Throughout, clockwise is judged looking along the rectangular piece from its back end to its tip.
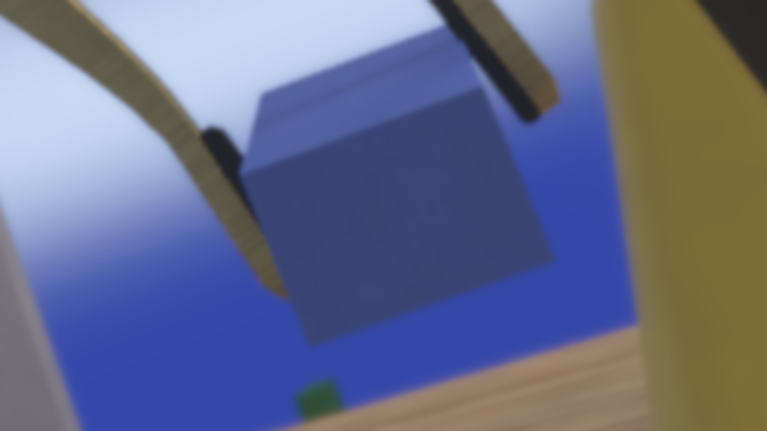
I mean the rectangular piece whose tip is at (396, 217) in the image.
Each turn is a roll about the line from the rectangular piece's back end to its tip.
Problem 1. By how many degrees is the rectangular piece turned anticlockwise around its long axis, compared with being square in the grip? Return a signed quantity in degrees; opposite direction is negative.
16
